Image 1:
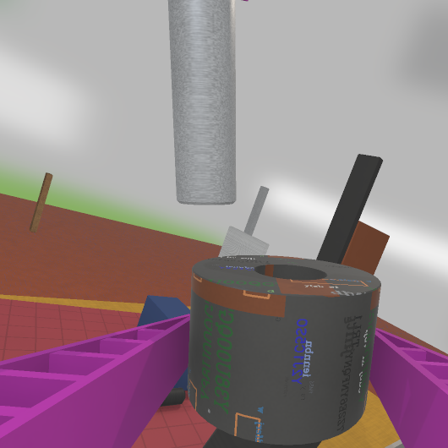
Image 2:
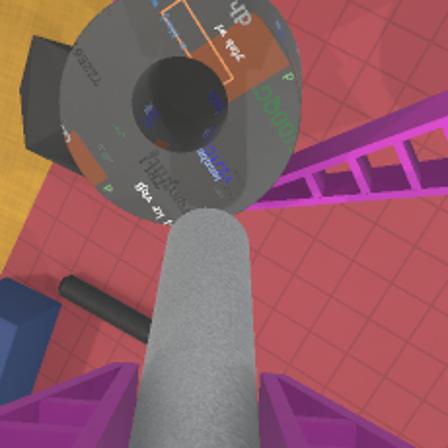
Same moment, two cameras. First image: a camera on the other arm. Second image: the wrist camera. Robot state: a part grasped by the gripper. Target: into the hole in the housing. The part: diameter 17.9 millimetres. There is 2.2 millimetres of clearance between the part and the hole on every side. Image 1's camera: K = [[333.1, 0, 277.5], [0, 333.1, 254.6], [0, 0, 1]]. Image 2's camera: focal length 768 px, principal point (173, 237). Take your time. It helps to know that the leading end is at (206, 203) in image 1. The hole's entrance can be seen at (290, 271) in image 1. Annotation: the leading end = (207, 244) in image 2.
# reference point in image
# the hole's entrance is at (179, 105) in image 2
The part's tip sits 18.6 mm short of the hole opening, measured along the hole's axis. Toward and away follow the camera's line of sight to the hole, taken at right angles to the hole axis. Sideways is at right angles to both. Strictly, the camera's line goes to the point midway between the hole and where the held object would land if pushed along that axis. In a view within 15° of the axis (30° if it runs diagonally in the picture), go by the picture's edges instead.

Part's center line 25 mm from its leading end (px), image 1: (204, 116)
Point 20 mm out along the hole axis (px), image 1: (296, 205)
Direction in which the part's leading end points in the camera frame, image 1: [-0.02, 0.97, 0.22]
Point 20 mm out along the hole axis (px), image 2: (164, 128)
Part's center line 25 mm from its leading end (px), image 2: (204, 298)
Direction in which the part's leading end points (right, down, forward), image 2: [0.07, -0.40, 0.92]
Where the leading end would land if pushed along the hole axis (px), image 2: (216, 214)
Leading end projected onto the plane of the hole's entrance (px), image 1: (204, 262)
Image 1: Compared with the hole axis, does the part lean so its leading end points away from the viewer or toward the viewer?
Away
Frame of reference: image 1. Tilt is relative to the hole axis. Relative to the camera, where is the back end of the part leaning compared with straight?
Toward the camera
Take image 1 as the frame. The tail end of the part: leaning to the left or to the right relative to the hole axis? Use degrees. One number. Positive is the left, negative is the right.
3
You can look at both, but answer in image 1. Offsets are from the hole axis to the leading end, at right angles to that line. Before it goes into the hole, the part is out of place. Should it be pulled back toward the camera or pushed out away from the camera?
Pulled back
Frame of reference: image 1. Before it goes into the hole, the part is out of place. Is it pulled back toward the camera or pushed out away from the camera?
Pushed out
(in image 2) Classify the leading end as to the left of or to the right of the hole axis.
Right
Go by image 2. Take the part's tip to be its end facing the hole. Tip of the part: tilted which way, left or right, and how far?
5° to the left
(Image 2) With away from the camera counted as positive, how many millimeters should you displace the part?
-21 mm
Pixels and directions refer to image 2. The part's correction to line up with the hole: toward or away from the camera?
Toward
